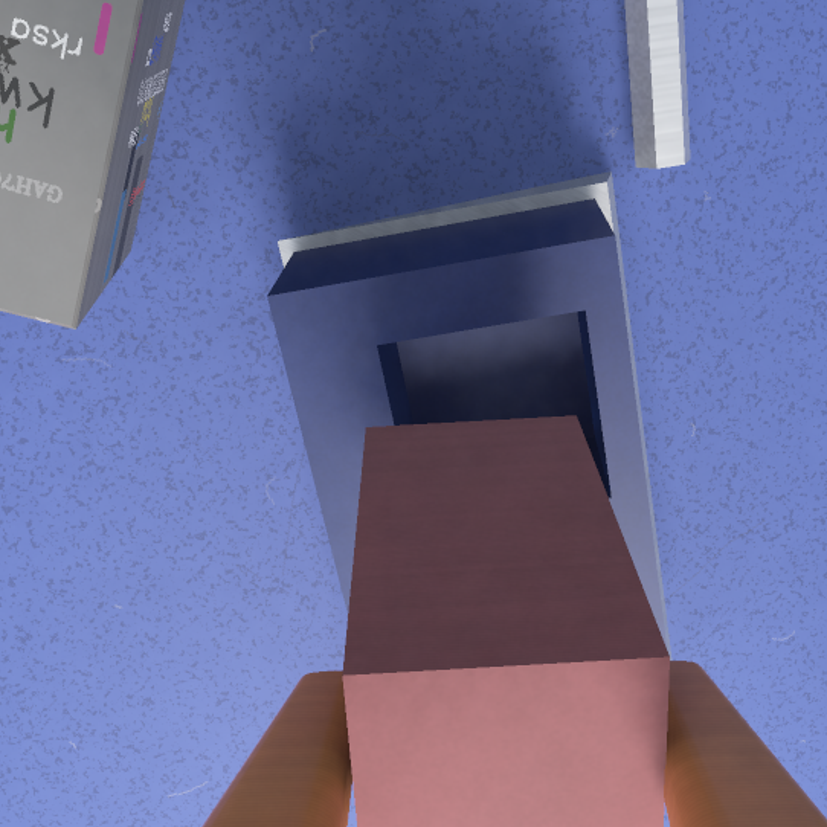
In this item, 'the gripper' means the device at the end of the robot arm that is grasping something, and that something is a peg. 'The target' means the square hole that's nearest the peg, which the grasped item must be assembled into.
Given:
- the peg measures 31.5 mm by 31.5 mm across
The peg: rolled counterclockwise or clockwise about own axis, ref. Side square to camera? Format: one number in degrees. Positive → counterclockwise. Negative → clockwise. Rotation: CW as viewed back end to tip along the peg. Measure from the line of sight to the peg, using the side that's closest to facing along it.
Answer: -4
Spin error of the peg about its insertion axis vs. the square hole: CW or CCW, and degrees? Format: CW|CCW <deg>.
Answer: CW 8
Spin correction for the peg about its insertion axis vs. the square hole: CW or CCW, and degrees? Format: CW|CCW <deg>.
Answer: CCW 8
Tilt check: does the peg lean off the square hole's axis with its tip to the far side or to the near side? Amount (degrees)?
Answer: 0°
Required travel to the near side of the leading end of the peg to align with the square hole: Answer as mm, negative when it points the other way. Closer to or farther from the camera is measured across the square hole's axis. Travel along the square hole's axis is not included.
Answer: 6
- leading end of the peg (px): (474, 515)
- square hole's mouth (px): (497, 423)
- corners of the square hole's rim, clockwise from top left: (376, 345), (585, 310), (611, 498), (416, 527)
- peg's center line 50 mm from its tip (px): (501, 724)
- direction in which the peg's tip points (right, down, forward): [-0.03, -0.37, 0.93]
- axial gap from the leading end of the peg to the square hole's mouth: 21 mm
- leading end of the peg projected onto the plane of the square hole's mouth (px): (474, 457)
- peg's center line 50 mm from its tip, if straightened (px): (478, 728)
